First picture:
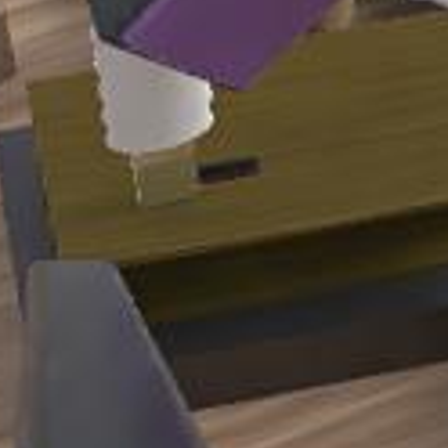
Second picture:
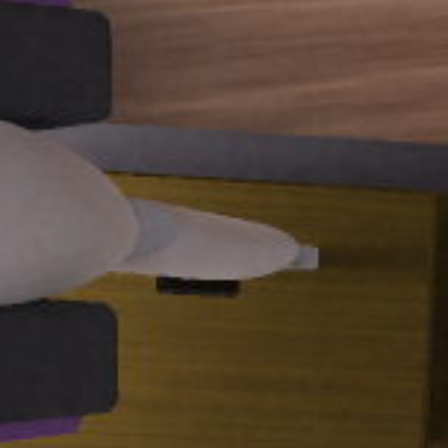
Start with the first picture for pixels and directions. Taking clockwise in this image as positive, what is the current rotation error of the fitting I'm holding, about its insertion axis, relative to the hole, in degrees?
-4°
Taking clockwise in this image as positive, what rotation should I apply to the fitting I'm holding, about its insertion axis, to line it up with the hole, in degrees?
+4°
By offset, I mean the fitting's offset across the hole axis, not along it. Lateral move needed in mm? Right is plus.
8.1 mm
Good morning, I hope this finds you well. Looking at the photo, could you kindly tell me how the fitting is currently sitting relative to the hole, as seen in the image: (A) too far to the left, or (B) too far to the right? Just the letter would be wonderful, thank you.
A
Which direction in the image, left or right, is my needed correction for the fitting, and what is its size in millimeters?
Right, 8.1 mm
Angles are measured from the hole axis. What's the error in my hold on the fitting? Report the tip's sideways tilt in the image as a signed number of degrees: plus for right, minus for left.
2°
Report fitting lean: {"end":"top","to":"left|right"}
{"end":"top","to":"left"}
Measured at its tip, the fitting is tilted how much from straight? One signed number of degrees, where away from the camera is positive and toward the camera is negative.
+5°
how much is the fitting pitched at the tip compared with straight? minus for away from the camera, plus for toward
-5°
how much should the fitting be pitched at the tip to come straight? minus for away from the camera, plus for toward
+5°
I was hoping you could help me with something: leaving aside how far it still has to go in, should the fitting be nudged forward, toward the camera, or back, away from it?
back
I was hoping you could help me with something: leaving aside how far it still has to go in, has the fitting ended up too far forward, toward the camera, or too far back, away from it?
forward
